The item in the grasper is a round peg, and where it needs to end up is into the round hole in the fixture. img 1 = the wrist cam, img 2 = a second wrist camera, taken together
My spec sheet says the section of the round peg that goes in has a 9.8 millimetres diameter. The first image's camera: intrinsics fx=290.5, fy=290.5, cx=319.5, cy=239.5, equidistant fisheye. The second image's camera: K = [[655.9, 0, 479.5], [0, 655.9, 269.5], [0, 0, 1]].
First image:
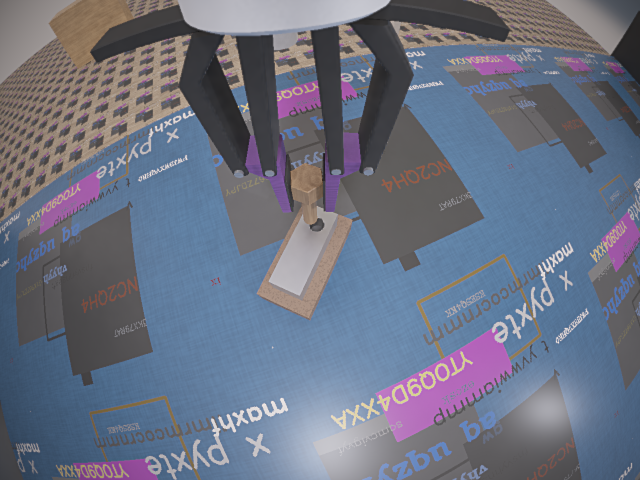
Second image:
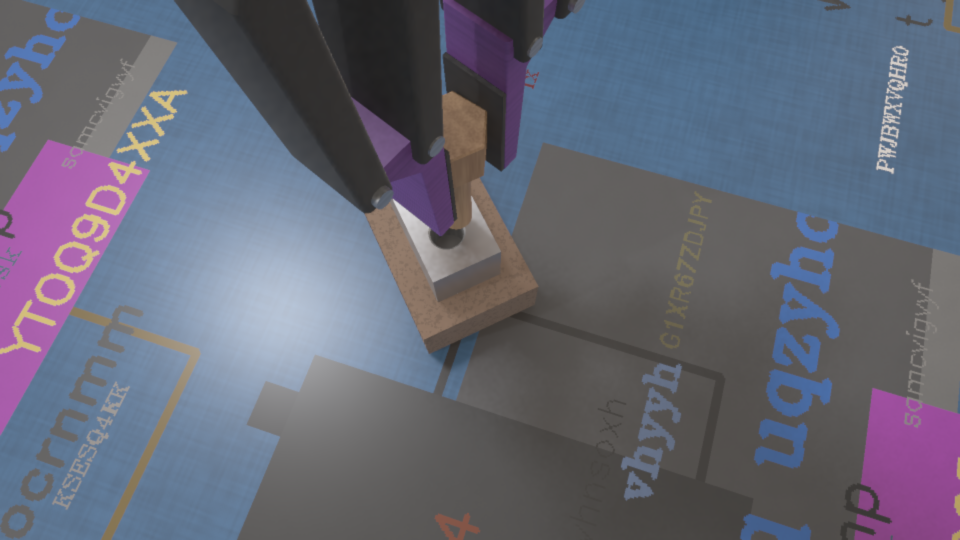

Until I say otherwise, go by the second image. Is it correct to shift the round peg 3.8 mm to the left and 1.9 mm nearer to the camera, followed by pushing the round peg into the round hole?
Yes. It's already straight, so go ahead.
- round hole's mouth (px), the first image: (316, 224)
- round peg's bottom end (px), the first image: (310, 218)
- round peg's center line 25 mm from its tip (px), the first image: (308, 200)
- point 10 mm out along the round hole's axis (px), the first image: (316, 218)
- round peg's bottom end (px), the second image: (456, 214)
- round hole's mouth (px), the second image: (446, 232)
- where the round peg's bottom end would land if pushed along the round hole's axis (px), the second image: (457, 225)
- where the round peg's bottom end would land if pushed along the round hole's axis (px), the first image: (310, 222)
